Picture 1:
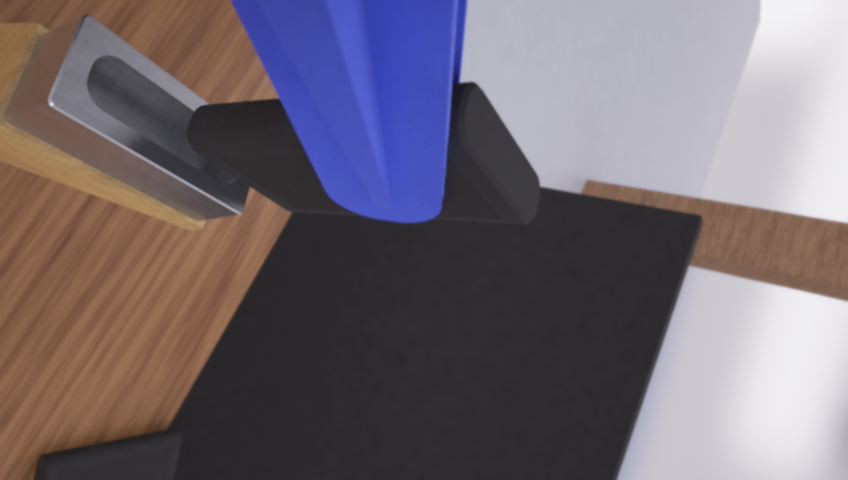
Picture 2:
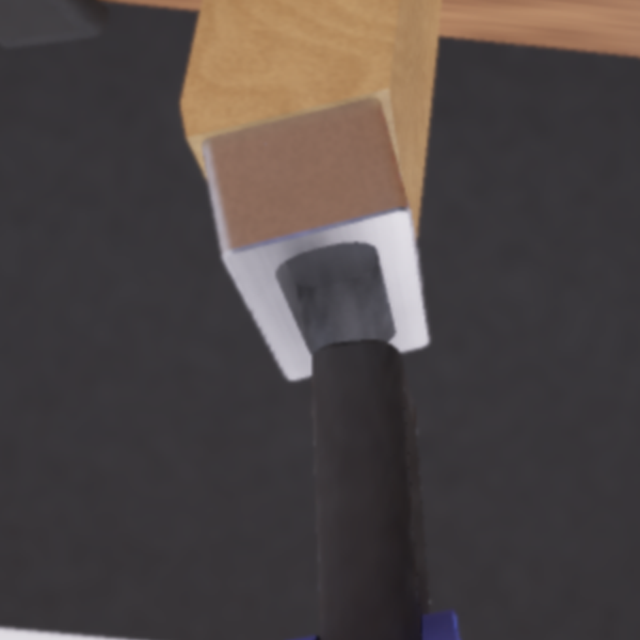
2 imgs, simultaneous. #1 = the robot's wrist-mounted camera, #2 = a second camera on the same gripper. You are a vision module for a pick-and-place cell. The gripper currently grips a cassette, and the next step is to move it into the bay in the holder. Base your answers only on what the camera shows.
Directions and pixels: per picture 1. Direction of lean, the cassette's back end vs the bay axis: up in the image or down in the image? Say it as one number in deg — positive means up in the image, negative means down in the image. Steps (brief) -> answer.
Tip at (251, 162)
50 mm back along its center line: (435, 161)
If it were straight, that would be at (441, 122)
The difference has a component of 35.0 px down in the image
At about 5.2 px/mm, that's 35.0 / 5.2 = 6.7 mm
Its back end leans asin(6.7 / 50) = 8° that way, so its tip points up in the image
Answer: -8

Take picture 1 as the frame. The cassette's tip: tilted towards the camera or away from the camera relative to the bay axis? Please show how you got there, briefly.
If it were straight, the cassette would be seen about 47° from end-on
It's seen about 42° from end-on
Its back end leans 47 - 42 = 5° towards the camera, so its tip points away from the camera
Answer: Away

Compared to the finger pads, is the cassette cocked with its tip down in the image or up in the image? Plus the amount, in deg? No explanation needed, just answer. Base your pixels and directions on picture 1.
5° up

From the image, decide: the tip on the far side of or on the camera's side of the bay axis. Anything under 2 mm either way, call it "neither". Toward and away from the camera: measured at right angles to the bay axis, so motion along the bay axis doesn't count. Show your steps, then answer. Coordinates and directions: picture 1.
Picture 1: tip at (251, 162), bay at (174, 126)
Picture 2: tip at (366, 381), bay at (341, 306)
Let g be the gap along the axis, d the offset away from picture 1's camera, and s the offset downward in picture 1
s ≈ 11.8 mm
In picture 1 it looks 13.1 mm out along the axis: 0.67 g + 0.74 d - 0.05 s = 13.1
In picture 2 it looks 10.7 mm out along the axis: 0.94 g + 0.26 d + 0.24 s = 10.7
Solving: g = 4.3 mm, d = 14.6 mm
Answer: Far side
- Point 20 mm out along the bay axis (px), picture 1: (243, 106)
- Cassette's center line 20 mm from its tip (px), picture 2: (375, 531)
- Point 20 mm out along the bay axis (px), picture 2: (377, 462)
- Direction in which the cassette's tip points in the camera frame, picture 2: [-0.09, -0.89, 0.44]
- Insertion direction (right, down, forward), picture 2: [-0.26, -0.86, 0.44]
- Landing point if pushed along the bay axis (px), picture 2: (359, 351)
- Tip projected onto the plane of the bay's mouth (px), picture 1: (238, 165)

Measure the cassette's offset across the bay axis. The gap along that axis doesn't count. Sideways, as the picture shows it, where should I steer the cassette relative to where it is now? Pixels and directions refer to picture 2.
Further left

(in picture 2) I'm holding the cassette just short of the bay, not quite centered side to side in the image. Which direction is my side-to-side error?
Rightward.
